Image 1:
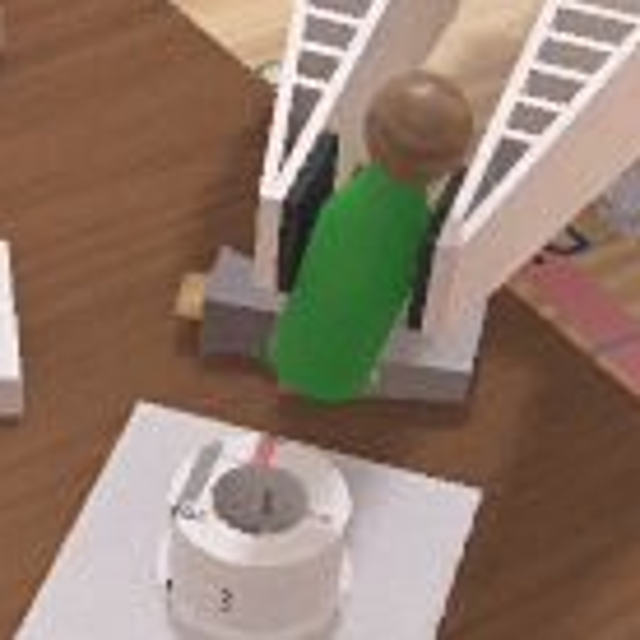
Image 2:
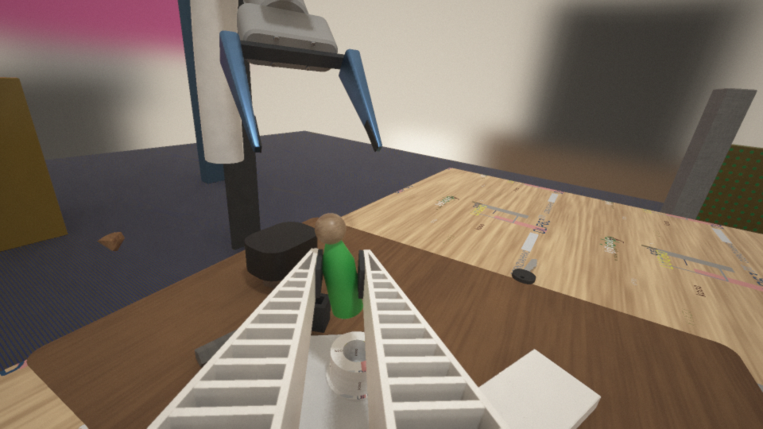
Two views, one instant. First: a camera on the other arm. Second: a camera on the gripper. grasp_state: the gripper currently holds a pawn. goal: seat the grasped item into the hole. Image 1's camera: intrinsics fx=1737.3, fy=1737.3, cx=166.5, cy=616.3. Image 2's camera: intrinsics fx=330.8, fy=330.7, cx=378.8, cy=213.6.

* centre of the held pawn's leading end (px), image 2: [348, 308]
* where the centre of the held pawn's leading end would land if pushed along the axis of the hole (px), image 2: [345, 354]
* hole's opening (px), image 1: [259, 498]
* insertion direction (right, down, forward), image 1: [-0.02, 0.63, 0.78]
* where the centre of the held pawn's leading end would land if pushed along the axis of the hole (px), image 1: [302, 500]
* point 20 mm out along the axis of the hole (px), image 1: [267, 411]
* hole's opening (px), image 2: [357, 350]
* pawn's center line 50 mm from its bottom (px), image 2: [328, 221]
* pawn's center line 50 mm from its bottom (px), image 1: [428, 104]
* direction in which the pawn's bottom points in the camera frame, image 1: [-0.21, 0.55, 0.81]
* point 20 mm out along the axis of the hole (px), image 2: [359, 322]

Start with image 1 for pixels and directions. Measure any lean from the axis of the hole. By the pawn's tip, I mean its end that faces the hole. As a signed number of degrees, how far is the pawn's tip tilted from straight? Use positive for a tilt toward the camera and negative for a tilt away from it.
-4°

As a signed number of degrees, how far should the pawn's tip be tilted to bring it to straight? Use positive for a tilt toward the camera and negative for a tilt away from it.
+4°
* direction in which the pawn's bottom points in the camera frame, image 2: [0.14, 0.91, 0.39]
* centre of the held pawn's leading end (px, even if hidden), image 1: [318, 362]
